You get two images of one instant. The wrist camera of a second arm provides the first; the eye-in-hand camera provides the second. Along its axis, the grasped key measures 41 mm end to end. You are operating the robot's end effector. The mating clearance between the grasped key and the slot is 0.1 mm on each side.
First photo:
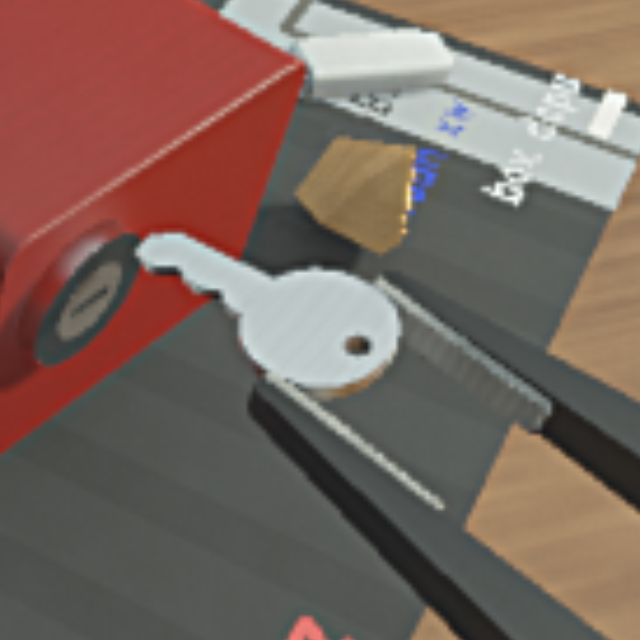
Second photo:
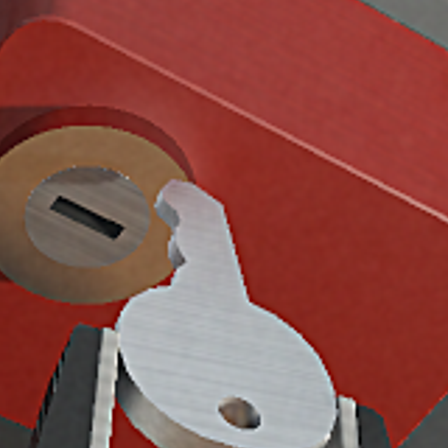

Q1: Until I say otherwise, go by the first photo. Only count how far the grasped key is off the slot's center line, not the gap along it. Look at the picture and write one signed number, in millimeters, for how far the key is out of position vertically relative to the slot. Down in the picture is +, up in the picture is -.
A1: -12 mm

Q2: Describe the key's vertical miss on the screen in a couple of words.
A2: Too far up

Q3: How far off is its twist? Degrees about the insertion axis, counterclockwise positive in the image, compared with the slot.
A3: +12

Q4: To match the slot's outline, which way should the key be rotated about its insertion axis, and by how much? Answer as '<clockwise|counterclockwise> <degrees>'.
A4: clockwise 12

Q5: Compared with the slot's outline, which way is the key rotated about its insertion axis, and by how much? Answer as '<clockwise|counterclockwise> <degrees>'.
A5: counterclockwise 12

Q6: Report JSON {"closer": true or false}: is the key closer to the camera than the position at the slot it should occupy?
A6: {"closer": true}

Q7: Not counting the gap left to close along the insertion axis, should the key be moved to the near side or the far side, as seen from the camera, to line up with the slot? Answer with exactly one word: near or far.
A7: far

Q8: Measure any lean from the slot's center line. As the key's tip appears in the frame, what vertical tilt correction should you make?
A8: Tip tilted up

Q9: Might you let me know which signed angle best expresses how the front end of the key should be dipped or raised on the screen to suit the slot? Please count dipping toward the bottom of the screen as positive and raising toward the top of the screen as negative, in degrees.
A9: -7°

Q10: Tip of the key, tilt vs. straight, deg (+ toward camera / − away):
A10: -3°

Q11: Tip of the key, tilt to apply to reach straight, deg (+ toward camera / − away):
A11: 3°
